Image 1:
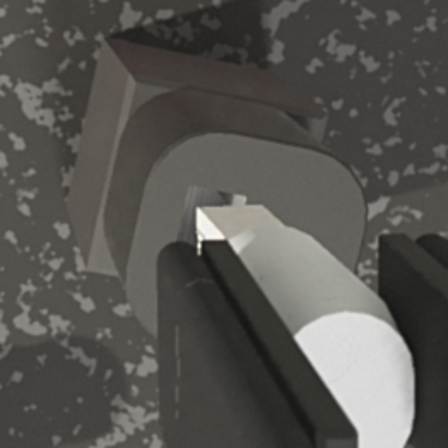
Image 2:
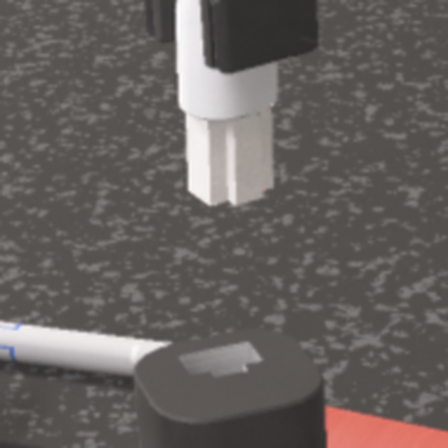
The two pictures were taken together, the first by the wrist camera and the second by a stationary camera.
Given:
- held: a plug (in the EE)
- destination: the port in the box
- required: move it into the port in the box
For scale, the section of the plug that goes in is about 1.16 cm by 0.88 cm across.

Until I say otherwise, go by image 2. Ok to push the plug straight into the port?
Not yet. Swing the plug's tail end 2° away from the camera, pivoting on its leading end. Twist it 13° clockwise, as seen from its tail end. Move the plug 3.6 mm left and 4.8 mm toward the camera. Then push it straight in.
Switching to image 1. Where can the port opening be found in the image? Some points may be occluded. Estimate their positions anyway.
[206, 238]
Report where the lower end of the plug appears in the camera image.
[229, 260]
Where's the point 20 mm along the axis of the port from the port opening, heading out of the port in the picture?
[239, 290]
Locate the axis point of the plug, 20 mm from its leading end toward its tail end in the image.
[284, 324]
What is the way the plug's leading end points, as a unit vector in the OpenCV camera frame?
[-0.04, -0.10, 0.99]
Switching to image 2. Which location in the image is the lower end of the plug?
[231, 190]
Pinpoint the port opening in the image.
[219, 358]
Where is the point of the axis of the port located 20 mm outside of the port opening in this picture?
[211, 246]
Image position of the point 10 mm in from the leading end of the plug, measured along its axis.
[229, 133]
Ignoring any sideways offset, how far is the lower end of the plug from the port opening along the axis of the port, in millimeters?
27.4 mm
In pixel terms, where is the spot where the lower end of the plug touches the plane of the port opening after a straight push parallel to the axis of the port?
[241, 343]
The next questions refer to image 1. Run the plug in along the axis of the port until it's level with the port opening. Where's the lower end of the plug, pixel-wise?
[186, 194]
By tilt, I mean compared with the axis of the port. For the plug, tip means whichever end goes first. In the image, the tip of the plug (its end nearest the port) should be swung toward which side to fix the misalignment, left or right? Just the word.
right
